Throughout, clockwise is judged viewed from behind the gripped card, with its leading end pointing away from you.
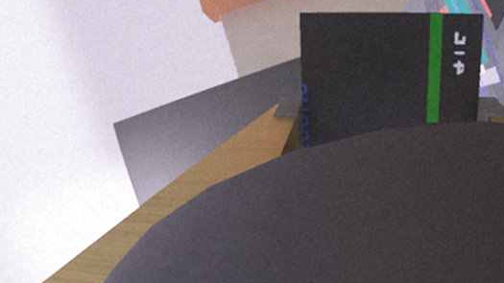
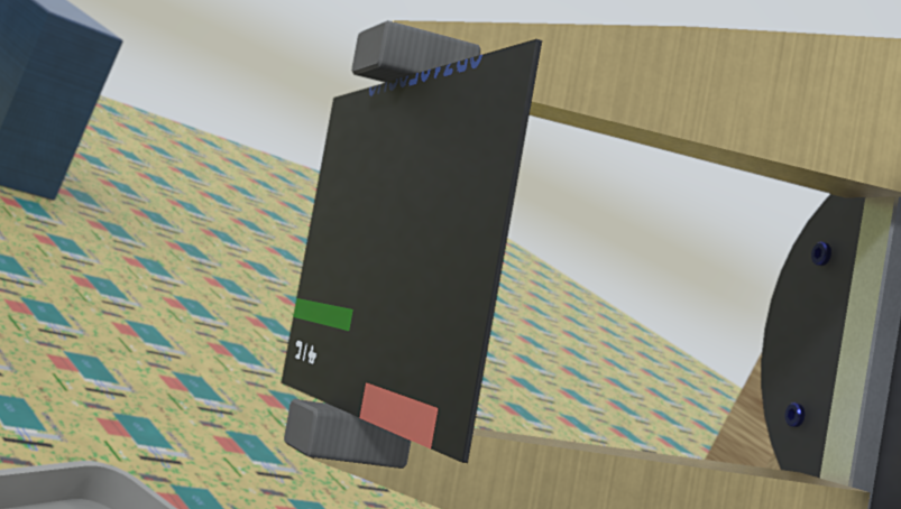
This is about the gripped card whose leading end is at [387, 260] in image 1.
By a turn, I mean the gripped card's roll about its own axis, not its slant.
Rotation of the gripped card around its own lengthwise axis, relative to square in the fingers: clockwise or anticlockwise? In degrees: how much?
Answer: 0.0°
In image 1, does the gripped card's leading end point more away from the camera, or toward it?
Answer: Away
